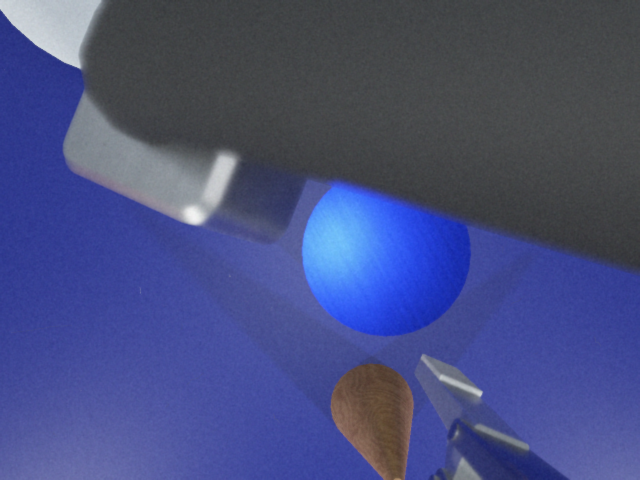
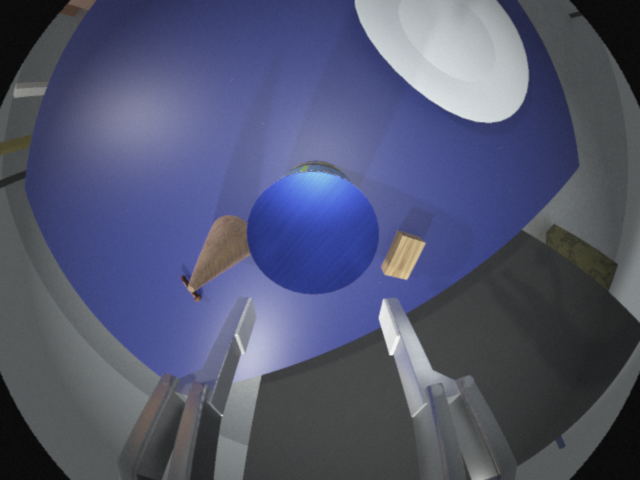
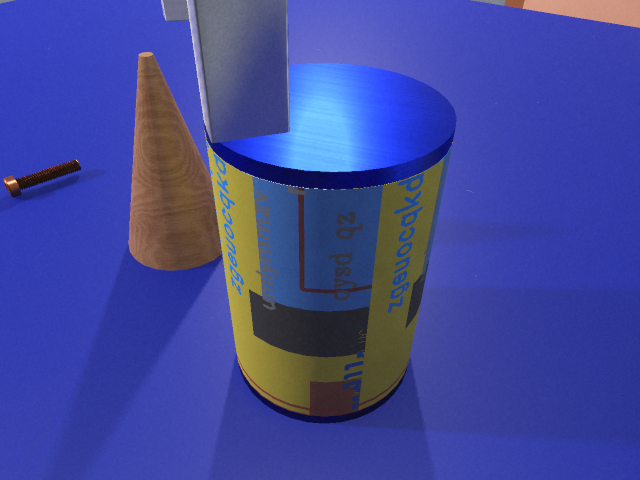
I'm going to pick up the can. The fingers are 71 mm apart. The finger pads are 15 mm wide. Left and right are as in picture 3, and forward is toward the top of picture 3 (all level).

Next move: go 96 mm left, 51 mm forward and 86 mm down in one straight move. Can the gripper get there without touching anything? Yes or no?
Yes
